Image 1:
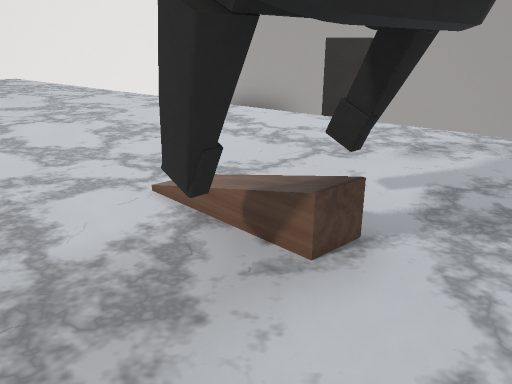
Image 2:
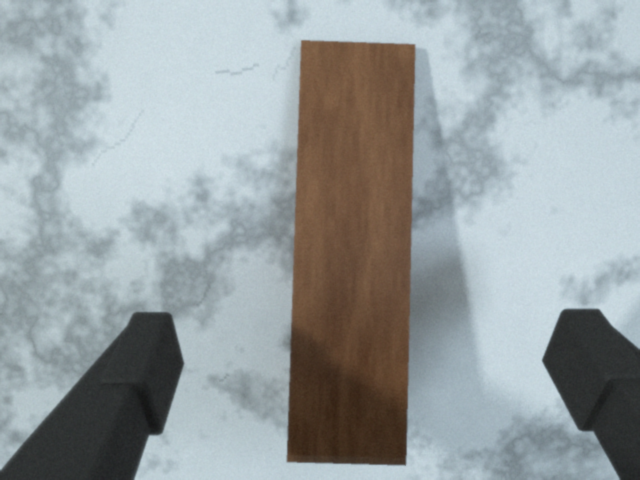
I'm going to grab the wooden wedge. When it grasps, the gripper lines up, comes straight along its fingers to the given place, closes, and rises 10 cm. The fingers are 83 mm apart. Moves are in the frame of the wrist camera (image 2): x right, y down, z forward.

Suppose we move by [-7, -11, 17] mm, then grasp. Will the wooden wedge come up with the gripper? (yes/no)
yes
